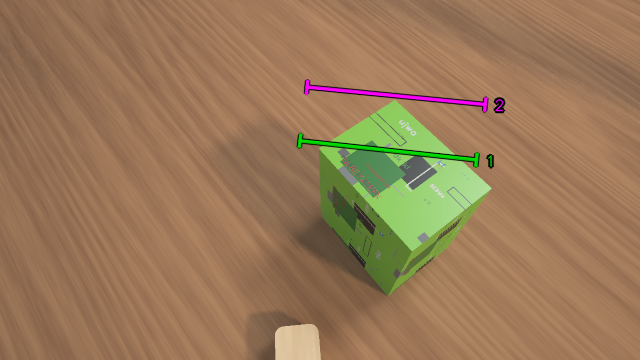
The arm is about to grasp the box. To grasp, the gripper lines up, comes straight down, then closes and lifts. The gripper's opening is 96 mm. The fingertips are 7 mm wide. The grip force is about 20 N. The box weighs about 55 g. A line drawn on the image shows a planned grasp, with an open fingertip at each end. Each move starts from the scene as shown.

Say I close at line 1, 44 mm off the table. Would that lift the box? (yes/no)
no

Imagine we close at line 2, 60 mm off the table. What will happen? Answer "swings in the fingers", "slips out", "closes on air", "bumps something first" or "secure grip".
closes on air
